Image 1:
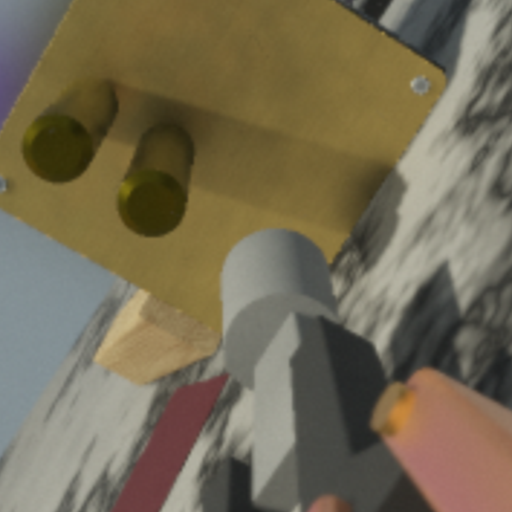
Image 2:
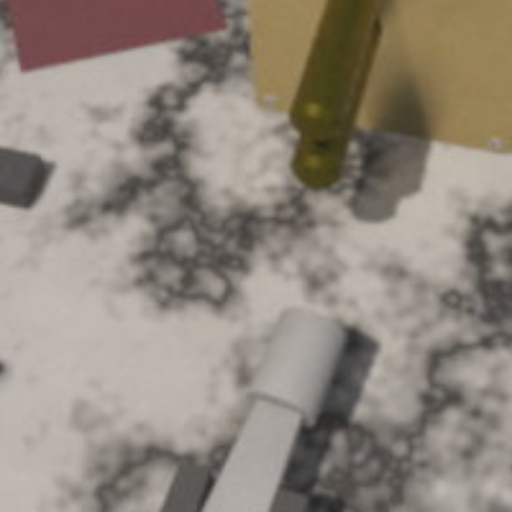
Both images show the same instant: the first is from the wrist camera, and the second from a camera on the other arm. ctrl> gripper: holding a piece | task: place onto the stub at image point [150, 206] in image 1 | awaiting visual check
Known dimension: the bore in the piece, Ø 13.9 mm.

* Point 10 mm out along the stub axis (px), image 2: [303, 209]
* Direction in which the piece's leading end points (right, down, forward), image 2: [0.36, -0.81, 0.46]

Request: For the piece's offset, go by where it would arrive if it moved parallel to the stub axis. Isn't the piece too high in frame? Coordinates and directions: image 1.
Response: No

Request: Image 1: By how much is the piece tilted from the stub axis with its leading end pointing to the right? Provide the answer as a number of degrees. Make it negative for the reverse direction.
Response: -1.1

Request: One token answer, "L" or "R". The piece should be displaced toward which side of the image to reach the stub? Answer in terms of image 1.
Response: L
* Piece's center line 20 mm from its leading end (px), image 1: [282, 334]
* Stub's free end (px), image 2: [313, 178]
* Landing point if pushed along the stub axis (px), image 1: [270, 232]
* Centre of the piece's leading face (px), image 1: [275, 277]

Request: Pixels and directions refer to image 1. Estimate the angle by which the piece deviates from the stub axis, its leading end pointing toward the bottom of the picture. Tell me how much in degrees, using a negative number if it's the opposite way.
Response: -9.1
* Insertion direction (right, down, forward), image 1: [-0.04, -0.29, 0.96]
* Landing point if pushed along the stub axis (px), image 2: [340, 231]
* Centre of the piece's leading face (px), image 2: [314, 324]
